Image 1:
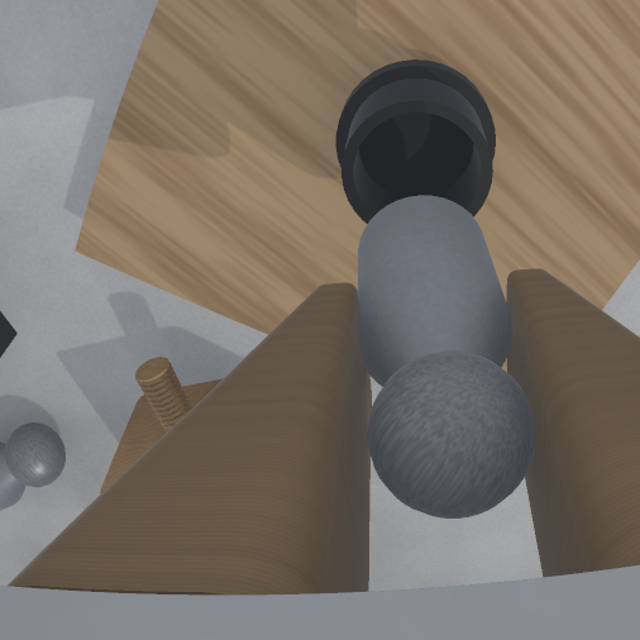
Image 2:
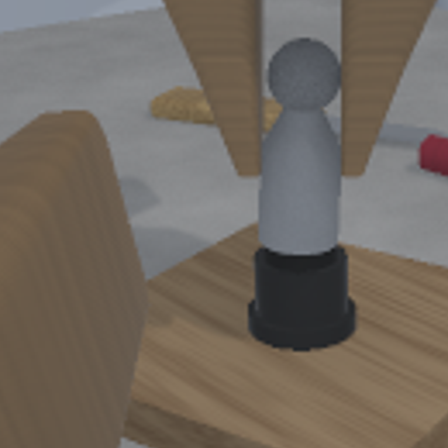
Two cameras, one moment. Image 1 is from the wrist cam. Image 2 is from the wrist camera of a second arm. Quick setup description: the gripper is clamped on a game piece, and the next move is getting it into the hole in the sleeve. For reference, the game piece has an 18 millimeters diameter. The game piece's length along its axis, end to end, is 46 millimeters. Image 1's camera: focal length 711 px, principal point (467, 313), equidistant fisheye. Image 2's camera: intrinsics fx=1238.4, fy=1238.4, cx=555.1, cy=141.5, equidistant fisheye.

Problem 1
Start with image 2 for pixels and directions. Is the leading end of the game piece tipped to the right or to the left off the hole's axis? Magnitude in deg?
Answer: Left, 3 deg
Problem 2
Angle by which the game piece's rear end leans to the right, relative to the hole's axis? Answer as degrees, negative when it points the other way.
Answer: +3
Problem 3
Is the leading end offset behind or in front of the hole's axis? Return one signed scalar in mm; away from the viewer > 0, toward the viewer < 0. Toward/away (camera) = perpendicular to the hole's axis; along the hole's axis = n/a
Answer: -9.0
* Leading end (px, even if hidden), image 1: (421, 253)
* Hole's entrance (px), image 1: (417, 173)
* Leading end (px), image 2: (298, 240)
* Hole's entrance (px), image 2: (300, 255)
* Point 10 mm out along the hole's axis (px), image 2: (299, 215)
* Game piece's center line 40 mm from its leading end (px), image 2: (305, 66)
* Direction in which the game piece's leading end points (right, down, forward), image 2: [-0.10, 0.95, 0.29]
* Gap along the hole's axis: 7.5 mm
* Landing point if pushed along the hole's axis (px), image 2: (298, 271)
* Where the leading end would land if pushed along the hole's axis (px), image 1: (420, 229)
